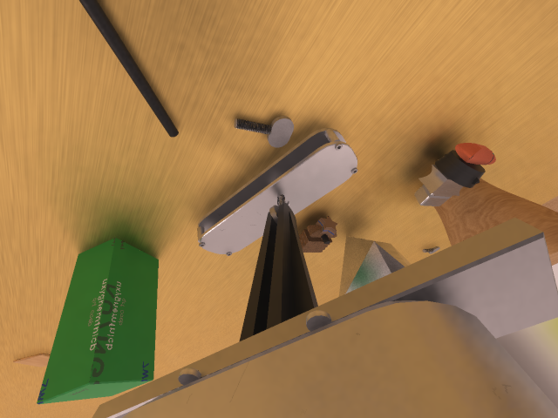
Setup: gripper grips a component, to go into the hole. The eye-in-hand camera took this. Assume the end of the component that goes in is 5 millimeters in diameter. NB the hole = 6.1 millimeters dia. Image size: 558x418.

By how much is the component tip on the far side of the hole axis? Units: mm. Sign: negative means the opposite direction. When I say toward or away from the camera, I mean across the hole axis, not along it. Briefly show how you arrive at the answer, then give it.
Leading end at (281, 197), hole at (285, 204)
Gap along the axis ≈ 1.1 mm
Pushed straight in, it lands at (280, 196)
Its miss has a component of 9.0 px toward the camera
Scale that way ≈ 0.96 px/mm
Offset = 9.0 / 0.96 = 9.4 mm
Answer: -9.4
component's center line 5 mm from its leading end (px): (281, 201)
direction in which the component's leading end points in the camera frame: [-0.02, -0.51, 0.86]
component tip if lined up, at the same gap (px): (285, 205)
